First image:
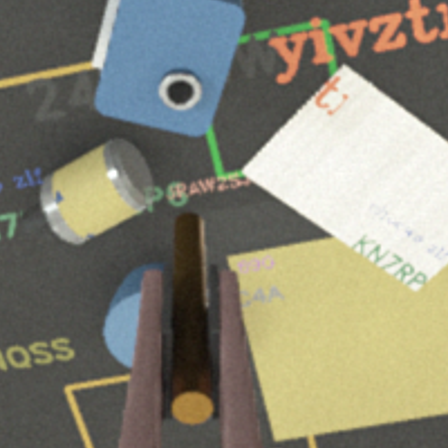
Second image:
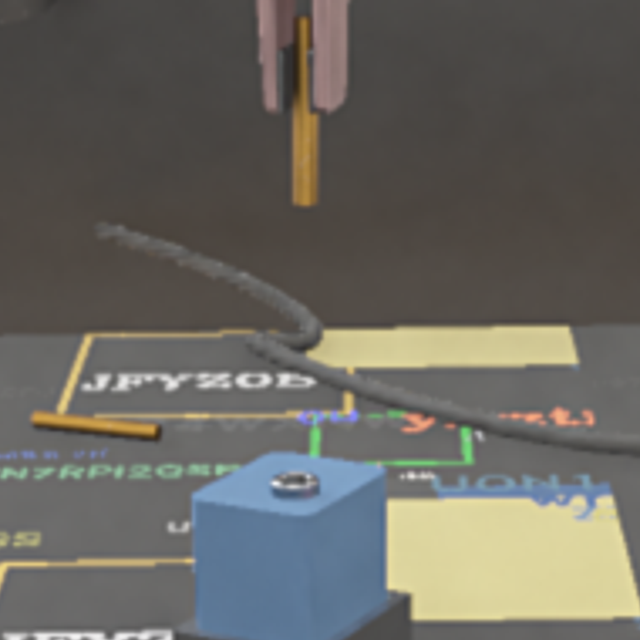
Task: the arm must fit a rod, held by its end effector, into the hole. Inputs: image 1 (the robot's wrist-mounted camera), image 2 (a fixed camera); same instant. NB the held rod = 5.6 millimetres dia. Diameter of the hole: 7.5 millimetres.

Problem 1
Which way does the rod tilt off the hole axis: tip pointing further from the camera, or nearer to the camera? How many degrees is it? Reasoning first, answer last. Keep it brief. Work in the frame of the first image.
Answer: Tip at (188, 224)
30 mm back along its center line: (190, 342)
If it were straight, that would be at (188, 348)
The difference has a component of 6.1 px nearer to the camera
At about 4.97 px/mm, that's 6.1 / 4.97 = 1.2 mm
Its rear end leans asin(1.2 / 30) = 2° that way, so its tip points further from the camera
Final answer: 2° further
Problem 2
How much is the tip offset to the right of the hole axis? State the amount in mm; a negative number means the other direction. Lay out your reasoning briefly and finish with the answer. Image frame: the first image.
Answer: Tip at (188, 224), hole at (180, 92)
Gap along the axis ≈ 64.1 mm
Pushed straight in, it lands at (189, 69)
Its miss has a component of 8.5 px to the right
Scale that way ≈ 3.76 px/mm
Offset = 8.5 / 3.76 = 2.3 mm
Final answer: 2.3
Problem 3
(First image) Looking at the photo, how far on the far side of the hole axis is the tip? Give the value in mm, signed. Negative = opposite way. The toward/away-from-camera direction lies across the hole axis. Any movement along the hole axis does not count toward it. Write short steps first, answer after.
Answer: The first image: tip at (188, 224), hole at (180, 92)
The second image: tip at (305, 202), hole at (295, 478)
Let g be the gap along the axis, d the offset away from the first image's camera, and s the offset to the right in the first image
s ≈ 2.3 mm
In the first image it looks 24.7 mm out along the axis: 0.48 g + 0.88 d - 0.01 s = 24.7
In the second image it looks 62.9 mm out along the axis: 0.95 g - 0.29 d - 0.08 s = 62.9
Solving: g = 64.3 mm, d = -7.0 mm
Final answer: -7.0
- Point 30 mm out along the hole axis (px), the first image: (178, 155)
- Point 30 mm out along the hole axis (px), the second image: (291, 353)
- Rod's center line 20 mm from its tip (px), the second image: (305, 115)
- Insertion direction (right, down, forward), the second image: [0.02, 0.96, 0.27]
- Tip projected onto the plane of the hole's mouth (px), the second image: (312, 470)
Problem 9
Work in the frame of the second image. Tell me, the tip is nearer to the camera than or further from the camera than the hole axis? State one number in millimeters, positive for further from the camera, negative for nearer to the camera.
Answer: 6.0
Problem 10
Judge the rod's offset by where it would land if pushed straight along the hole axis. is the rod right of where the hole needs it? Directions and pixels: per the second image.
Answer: yes
